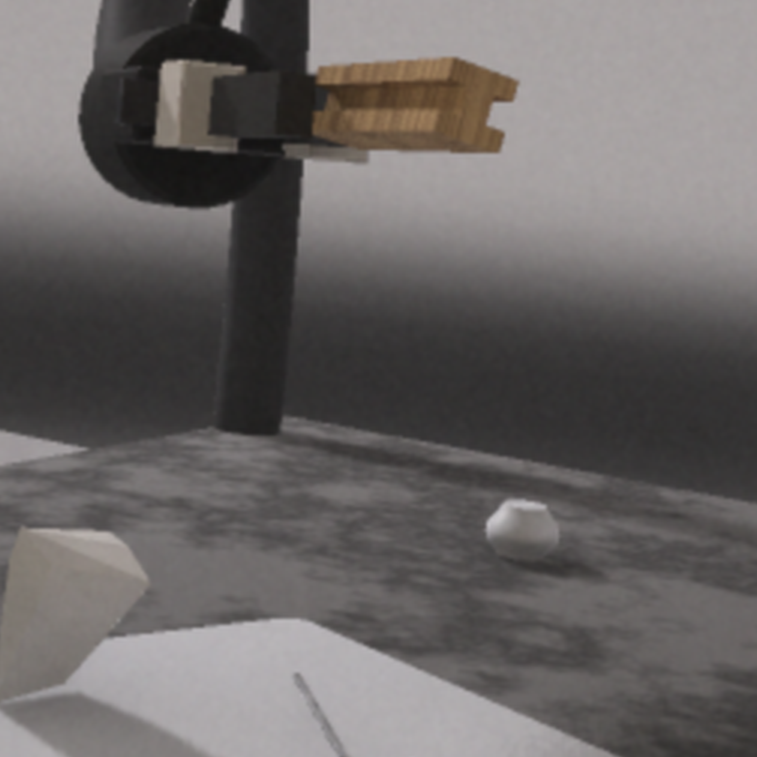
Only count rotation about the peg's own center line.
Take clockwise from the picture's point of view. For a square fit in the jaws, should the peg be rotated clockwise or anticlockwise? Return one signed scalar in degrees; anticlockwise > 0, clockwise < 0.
12
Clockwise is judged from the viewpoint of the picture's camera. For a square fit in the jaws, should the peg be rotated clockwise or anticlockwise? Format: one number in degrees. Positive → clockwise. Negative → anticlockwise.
-12
